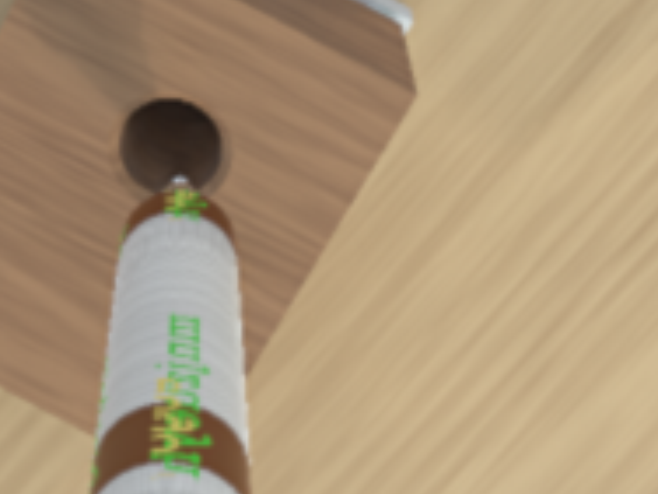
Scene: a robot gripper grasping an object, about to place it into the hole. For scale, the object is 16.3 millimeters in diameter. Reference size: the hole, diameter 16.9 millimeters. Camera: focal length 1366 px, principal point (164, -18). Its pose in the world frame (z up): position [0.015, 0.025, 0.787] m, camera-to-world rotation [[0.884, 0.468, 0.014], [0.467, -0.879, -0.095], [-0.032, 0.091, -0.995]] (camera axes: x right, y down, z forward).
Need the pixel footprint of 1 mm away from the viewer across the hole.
5.9
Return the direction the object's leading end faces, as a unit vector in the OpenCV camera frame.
[0.02, -0.24, 0.97]
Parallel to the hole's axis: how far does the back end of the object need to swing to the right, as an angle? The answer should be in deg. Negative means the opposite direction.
-5
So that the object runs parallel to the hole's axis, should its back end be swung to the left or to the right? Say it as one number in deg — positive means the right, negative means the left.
-5
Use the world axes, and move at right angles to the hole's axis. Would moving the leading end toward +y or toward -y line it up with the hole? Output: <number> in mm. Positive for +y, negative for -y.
+2.7
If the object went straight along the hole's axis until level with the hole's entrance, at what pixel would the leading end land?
(182, 175)
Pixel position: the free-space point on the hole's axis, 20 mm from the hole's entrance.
(154, 199)
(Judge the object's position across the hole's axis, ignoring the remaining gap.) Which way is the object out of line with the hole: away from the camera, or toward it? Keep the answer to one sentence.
It is out of line away from the camera.
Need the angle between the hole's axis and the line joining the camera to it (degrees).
22
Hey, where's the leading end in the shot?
(180, 182)
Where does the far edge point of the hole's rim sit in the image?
(156, 198)
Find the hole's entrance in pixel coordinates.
(169, 150)
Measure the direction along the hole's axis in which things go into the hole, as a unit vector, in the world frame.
[0.00, 0.17, -0.99]
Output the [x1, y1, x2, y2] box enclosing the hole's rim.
[117, 101, 222, 199]
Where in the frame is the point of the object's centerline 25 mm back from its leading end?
(178, 250)
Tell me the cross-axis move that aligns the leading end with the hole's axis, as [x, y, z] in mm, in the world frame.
[-3.7, 2.7, 0.5]
